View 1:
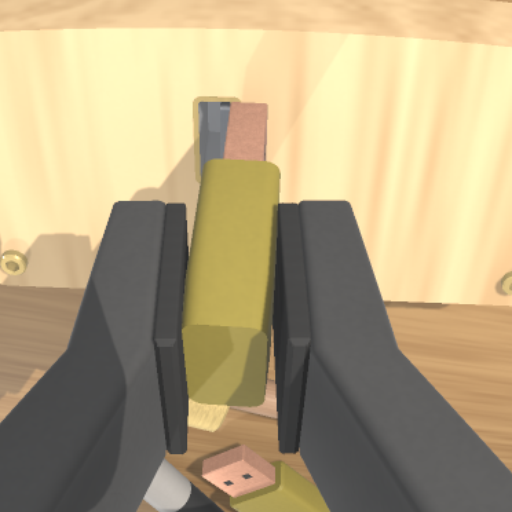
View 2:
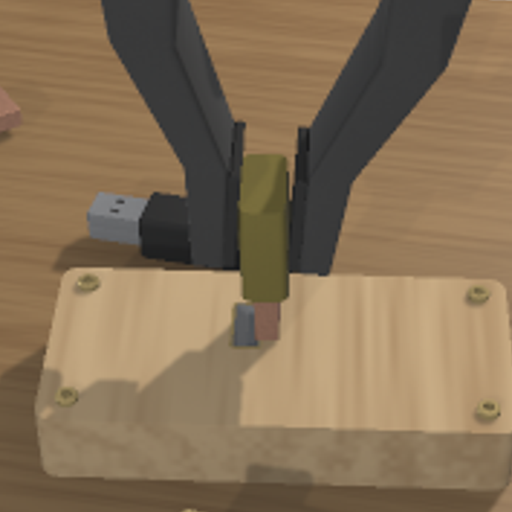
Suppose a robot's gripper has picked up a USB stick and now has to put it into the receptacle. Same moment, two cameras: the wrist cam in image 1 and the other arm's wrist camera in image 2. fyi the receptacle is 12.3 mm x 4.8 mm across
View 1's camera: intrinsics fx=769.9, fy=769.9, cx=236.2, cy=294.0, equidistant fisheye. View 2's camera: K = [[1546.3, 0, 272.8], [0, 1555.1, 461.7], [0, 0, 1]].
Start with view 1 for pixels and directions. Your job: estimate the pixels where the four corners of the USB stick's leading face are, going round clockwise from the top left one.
(230, 100), (267, 102), (265, 173), (231, 171)

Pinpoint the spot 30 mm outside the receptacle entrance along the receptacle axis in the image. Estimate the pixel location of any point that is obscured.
(195, 311)

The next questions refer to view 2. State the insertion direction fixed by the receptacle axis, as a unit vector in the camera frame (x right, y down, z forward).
[-0.01, 0.71, 0.71]

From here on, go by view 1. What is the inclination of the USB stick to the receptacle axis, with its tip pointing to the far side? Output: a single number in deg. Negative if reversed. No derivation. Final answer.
-8

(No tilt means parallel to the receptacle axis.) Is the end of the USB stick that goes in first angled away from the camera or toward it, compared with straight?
toward

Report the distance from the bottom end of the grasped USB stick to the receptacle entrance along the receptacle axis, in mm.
1.0 mm

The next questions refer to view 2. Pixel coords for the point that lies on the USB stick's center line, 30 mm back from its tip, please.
(264, 200)

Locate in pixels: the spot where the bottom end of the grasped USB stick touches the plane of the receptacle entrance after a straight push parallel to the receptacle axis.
(268, 321)

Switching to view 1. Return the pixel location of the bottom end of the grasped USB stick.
(249, 138)

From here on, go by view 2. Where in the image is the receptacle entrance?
(247, 325)

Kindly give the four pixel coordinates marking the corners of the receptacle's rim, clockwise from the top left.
(236, 304), (261, 305), (258, 346), (232, 346)

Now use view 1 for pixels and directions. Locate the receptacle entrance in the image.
(218, 142)

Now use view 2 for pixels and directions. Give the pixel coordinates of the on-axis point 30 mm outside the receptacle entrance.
(246, 194)

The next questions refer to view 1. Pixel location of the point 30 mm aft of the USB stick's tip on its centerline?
(228, 335)

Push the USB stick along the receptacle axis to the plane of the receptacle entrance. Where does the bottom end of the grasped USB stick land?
(249, 134)

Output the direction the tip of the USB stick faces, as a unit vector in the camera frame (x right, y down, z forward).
[0.08, -0.80, 0.60]

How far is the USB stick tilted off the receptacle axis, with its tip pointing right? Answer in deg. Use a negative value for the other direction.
1

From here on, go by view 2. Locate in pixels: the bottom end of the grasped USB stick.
(268, 317)

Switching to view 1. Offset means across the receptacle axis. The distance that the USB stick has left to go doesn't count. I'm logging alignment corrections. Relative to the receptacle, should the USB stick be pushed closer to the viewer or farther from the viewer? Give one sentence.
It should be pushed farther from the viewer.

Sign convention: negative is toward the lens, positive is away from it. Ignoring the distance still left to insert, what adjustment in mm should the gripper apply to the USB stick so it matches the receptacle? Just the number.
1.8
